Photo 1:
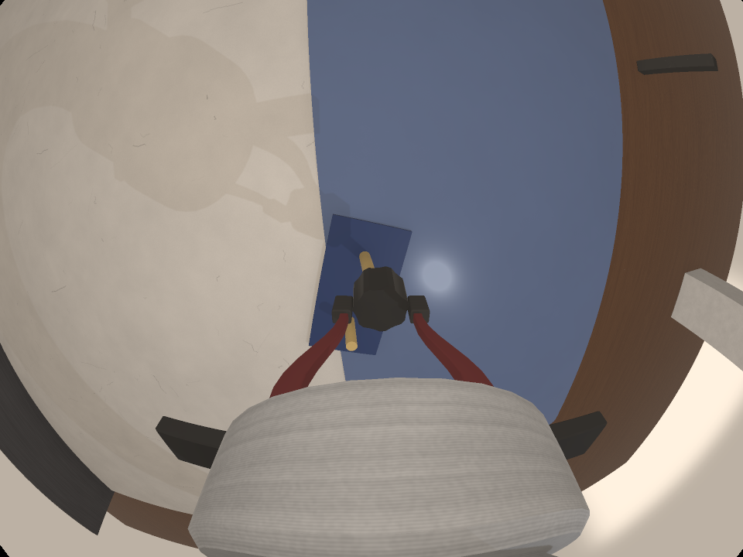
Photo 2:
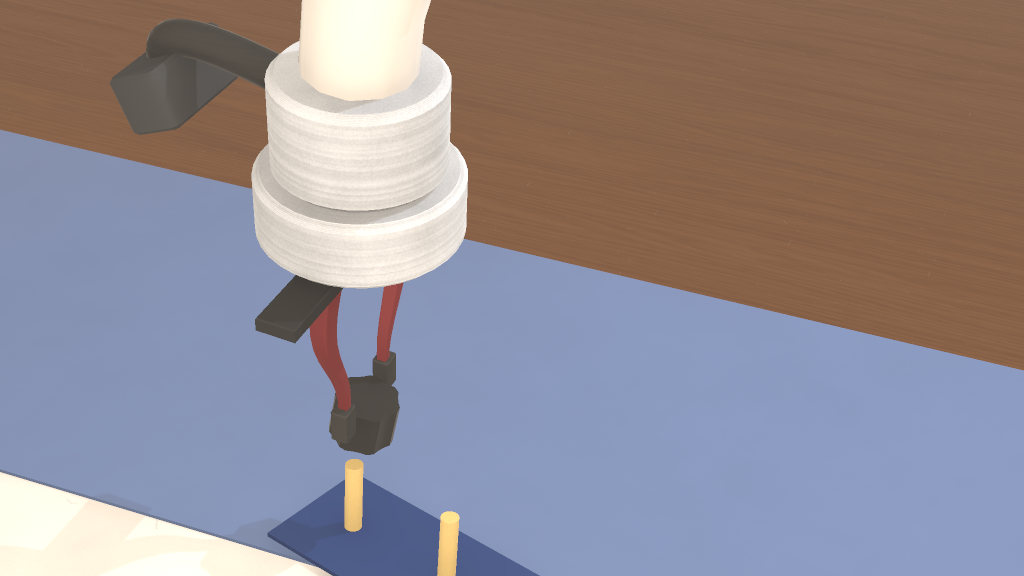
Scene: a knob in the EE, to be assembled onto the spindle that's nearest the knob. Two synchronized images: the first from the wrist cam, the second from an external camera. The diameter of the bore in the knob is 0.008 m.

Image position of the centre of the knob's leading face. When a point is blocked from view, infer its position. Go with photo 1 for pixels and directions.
(378, 287)

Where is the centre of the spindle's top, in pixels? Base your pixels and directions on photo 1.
(369, 274)

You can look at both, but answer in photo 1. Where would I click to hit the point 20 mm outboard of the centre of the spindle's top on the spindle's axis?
(373, 288)

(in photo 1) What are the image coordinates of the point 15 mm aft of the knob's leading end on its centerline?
(380, 304)

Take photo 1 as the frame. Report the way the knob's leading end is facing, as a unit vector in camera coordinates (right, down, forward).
[-0.03, -0.54, 0.84]

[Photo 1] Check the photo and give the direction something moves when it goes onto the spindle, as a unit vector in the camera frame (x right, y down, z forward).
[-0.12, -0.37, 0.92]

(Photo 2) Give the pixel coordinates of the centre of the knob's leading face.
(361, 431)

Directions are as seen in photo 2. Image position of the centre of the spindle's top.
(354, 464)

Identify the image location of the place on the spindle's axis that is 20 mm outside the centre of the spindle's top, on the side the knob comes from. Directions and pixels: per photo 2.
(355, 426)

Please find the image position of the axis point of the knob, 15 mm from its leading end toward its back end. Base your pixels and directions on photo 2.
(366, 406)

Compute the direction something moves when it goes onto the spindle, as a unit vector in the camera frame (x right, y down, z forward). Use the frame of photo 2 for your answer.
[-0.07, 0.85, 0.52]

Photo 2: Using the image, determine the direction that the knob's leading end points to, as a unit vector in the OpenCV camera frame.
[-0.20, 0.75, 0.63]

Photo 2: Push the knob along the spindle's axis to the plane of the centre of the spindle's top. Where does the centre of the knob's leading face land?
(360, 461)

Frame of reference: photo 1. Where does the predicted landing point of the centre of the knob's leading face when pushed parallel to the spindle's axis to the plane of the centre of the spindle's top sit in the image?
(375, 276)

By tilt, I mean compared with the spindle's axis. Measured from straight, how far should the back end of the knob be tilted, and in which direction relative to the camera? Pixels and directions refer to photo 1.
9.0°, toward the camera

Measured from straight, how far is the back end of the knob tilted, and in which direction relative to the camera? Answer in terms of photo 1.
9.0°, away from the camera

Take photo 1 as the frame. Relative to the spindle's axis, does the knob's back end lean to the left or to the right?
left

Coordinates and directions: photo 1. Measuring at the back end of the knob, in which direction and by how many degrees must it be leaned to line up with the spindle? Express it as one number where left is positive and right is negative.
-7.3°

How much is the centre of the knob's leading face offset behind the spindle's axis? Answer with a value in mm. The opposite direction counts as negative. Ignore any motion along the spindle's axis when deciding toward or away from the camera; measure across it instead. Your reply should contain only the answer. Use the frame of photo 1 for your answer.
2.1

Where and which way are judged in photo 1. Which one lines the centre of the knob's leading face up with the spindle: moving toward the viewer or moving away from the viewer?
toward

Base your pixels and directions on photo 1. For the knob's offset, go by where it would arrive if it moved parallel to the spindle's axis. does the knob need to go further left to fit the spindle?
yes
